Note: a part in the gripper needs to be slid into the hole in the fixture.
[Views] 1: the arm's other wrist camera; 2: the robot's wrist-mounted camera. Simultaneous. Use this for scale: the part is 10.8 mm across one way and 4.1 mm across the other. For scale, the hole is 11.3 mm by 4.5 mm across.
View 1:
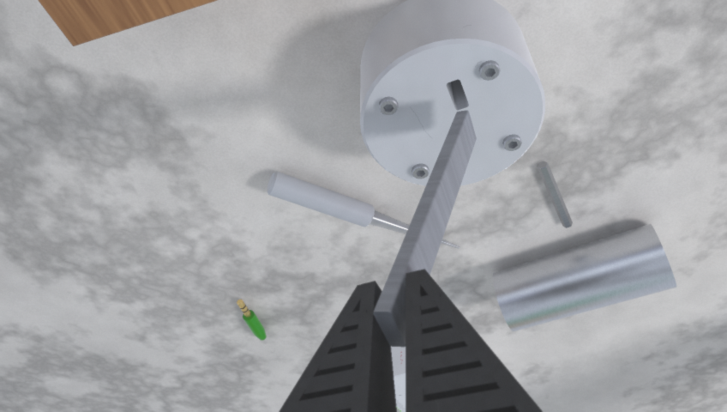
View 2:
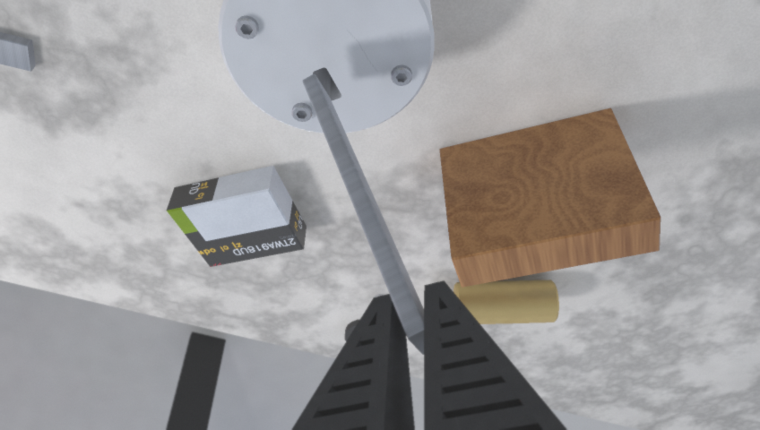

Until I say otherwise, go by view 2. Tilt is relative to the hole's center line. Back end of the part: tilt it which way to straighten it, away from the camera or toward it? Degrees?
Toward the camera, 2°
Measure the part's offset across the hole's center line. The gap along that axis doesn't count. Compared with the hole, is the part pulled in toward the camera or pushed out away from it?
Pulled in
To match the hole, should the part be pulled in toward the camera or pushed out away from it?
Pushed out
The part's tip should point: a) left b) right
b
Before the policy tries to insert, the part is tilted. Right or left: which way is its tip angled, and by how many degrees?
Left, 20 degrees
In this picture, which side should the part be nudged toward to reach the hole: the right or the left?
It should be nudged toward the right.
